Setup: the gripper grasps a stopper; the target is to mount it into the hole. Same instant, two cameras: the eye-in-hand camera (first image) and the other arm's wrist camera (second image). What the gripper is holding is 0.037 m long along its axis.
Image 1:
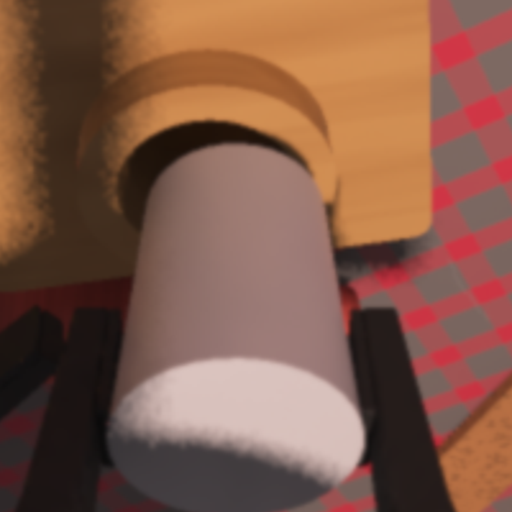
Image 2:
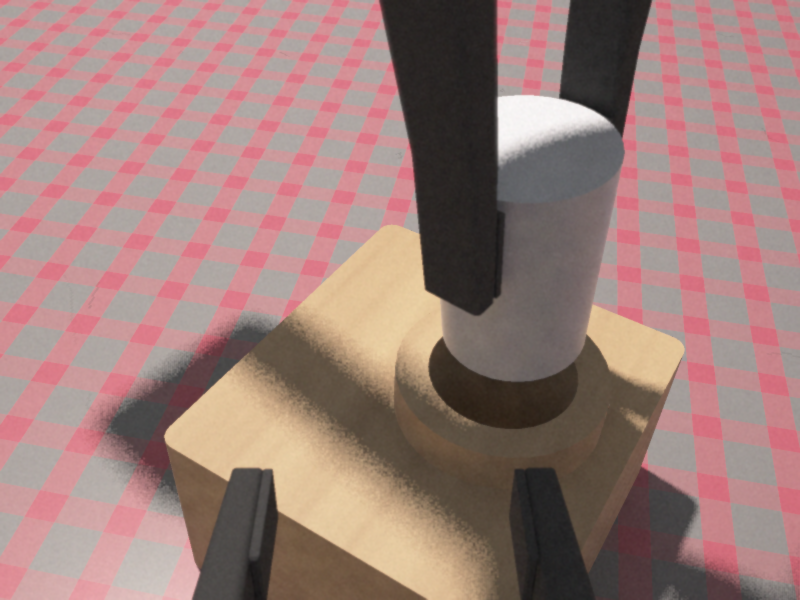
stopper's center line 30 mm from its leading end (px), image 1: (235, 390)
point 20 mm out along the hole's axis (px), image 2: (517, 284)
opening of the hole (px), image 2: (503, 370)
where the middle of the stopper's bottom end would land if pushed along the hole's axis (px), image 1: (232, 181)
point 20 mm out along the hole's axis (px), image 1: (213, 295)
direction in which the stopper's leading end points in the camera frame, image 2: [0.05, 0.73, 0.69]
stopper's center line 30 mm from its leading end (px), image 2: (523, 185)
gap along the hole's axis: 7 mm
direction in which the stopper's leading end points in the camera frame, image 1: [0.00, -0.58, 0.81]

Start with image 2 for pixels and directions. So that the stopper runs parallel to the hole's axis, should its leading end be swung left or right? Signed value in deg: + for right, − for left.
-4

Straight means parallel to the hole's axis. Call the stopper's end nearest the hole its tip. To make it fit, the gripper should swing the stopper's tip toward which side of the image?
Left
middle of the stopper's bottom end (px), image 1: (235, 215)
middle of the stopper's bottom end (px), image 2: (513, 327)
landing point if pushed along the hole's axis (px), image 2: (508, 354)
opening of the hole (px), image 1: (207, 189)

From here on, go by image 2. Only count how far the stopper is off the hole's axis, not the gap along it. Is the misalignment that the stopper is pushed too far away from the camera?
Yes

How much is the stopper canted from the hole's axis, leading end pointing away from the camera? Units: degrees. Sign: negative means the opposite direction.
+2

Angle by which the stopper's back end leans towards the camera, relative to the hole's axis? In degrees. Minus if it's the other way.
+2
